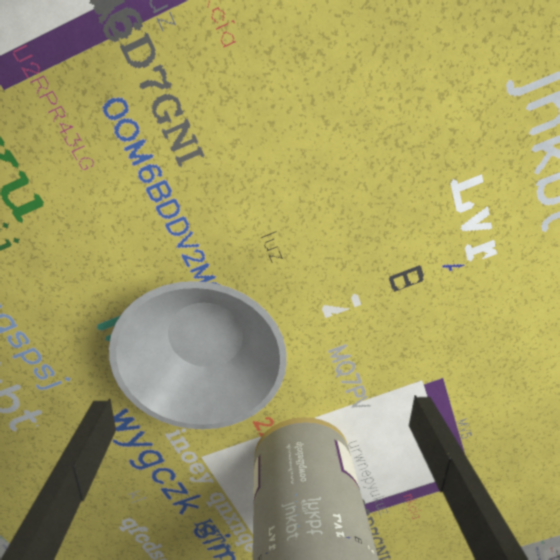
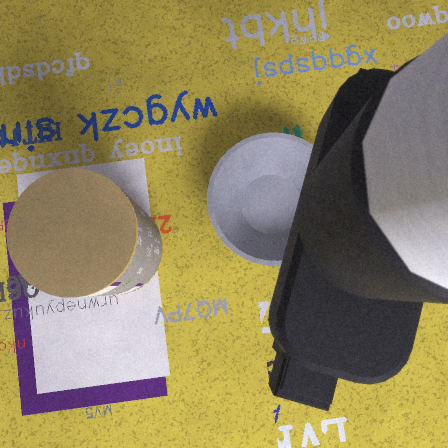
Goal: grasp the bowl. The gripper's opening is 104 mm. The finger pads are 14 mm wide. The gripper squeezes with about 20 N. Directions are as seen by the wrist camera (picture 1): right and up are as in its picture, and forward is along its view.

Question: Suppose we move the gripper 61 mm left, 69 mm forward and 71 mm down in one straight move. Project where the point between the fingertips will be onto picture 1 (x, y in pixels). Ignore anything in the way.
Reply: [154, 501]

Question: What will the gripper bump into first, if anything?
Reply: The can

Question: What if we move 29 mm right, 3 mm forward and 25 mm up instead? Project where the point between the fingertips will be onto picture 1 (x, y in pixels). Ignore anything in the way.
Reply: [346, 340]

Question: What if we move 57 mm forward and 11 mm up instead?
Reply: [269, 350]

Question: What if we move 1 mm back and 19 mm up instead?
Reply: [265, 358]

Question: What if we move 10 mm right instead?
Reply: [293, 412]
